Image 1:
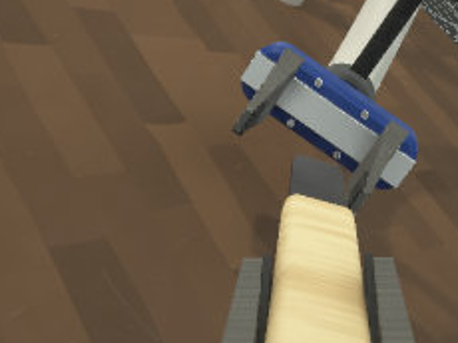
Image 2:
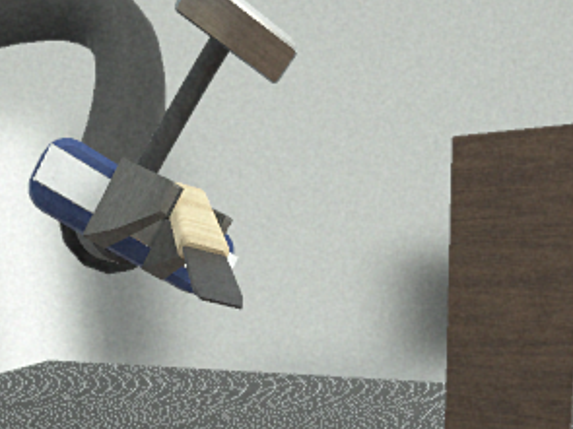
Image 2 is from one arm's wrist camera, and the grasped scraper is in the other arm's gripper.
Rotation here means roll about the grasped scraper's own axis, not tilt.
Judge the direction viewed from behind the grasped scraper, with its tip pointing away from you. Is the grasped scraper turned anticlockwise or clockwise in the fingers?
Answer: Clockwise
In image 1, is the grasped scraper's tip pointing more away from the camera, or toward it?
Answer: Away
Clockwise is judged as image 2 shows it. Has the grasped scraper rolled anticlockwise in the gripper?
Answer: Yes
